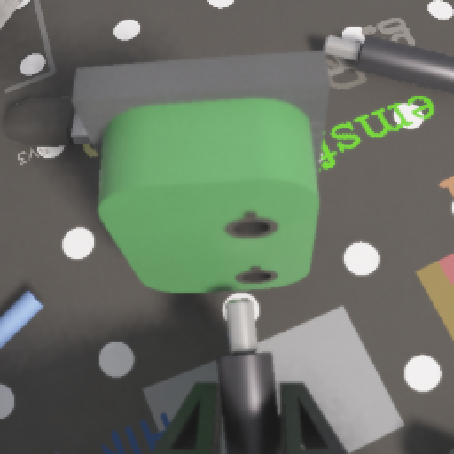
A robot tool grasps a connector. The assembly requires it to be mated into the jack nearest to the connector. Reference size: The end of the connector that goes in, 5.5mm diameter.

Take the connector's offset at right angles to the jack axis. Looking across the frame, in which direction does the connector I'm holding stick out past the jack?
To the left.
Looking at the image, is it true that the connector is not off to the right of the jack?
Yes
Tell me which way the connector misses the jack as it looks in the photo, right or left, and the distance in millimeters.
Left, 3.8 millimeters
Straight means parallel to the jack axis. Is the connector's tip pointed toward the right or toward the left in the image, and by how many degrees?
Toward the left, 2°
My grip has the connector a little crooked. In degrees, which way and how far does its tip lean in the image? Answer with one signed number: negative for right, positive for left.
2°
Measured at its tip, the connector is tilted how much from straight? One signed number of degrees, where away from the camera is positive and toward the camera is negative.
-13°
